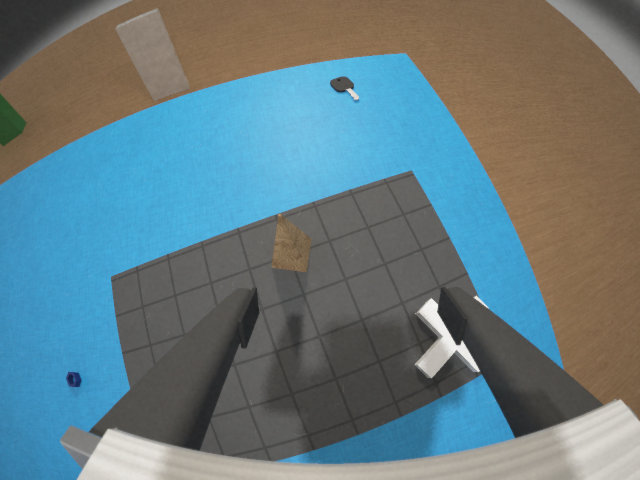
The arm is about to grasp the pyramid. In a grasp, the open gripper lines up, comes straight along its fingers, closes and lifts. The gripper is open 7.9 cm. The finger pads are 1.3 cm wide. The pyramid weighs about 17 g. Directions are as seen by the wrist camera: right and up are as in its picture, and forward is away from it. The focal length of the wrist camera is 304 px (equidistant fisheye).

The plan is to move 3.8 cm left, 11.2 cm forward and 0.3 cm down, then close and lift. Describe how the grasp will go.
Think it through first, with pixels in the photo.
Open fingertips: [240, 275] and [338, 276]
Their height above the table: 3.1 cm
Way in: clear.
Between the pads: nothing. They close 1.9 cm short of it.
Answer: The fingers miss it, and close on air.

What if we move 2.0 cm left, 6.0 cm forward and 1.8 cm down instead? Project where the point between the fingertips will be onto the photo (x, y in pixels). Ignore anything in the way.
[308, 310]

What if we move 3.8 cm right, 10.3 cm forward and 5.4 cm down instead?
[383, 341]

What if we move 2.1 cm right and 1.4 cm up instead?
[399, 268]

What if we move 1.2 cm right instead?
[378, 301]
